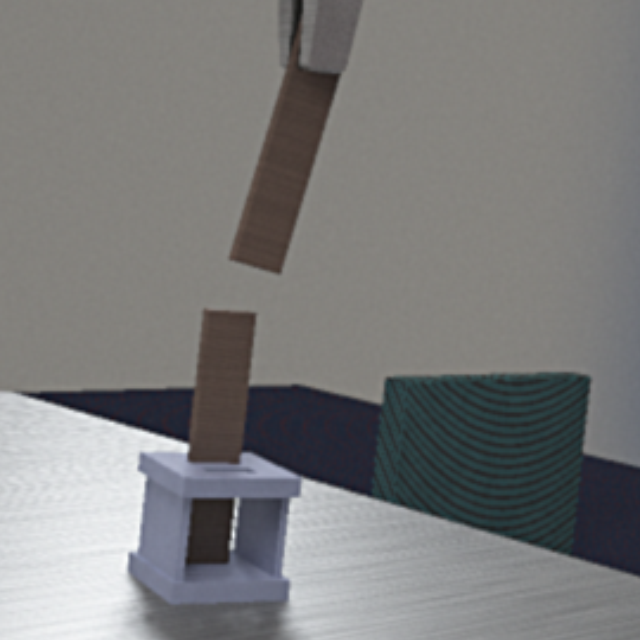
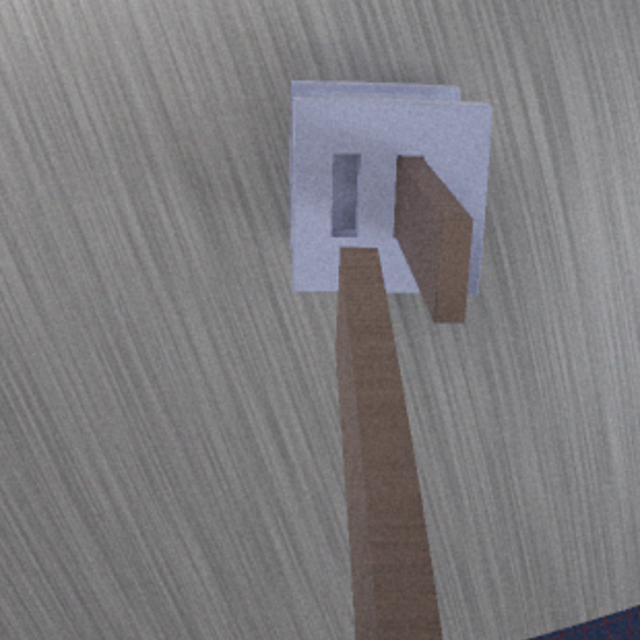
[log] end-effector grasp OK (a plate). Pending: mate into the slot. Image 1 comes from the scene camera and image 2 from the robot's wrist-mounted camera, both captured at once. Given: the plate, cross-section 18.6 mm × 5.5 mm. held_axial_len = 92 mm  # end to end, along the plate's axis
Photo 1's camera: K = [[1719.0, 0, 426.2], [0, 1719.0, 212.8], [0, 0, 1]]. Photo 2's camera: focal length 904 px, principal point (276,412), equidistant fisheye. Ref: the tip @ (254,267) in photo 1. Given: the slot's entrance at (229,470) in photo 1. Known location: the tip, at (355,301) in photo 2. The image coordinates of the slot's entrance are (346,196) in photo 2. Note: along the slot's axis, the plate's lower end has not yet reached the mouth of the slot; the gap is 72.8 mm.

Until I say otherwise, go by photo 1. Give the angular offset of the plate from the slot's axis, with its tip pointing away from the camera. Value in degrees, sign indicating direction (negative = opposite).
-4.4

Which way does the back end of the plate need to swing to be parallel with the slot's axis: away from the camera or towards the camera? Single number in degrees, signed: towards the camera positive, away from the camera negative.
+4.4

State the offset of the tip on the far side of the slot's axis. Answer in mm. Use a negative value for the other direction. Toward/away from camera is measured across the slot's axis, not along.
-4

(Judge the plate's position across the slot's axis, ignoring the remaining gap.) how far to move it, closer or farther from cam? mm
farther, 4 mm

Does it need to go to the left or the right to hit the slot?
left

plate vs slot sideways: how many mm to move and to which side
1 mm, left

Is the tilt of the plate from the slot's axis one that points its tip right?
no

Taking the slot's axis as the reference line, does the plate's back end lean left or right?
right
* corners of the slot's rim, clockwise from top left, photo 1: (200,468), (250,468), (257,472), (207,471)
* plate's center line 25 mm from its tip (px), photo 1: (275,199)
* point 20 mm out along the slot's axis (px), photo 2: (353,218)
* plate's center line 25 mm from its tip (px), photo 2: (368,404)
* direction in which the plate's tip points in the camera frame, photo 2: [0.01, -0.62, 0.79]
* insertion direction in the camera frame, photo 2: [0.00, -0.45, 0.89]
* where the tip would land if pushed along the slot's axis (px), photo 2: (329,193)
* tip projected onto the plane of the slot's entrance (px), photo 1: (231,472)
